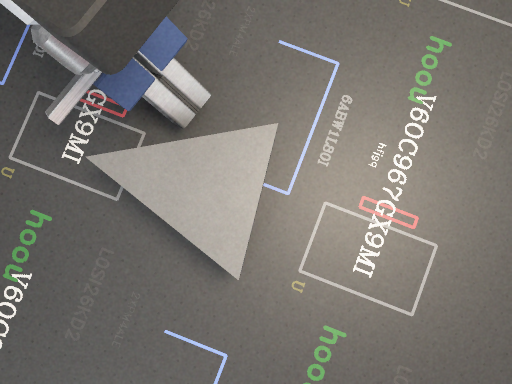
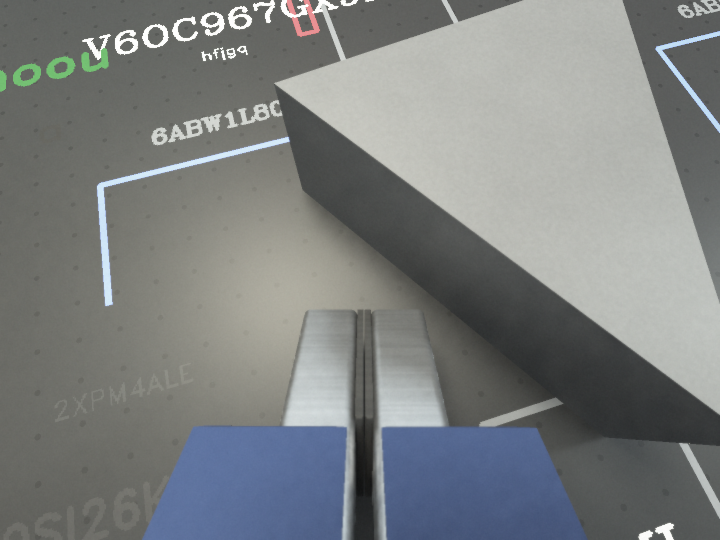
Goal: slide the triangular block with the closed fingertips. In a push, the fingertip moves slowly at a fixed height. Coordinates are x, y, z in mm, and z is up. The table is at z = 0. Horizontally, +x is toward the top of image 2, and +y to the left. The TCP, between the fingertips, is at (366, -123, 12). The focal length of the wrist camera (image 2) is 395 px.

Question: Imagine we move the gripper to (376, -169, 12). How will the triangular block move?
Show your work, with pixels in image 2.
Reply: The push goes from (364, 345) to (572, 302).
In image 2, it goes mostly right.
The center of mass is at (497, 185). Projected to the push's height, it's at (488, 202).
The push's line passes below the center of mass.
Pushing right, below the center of mass, turns it counterclockwise.
Answer: It slides, and turns counterclockwise by about 30° (seen from above).
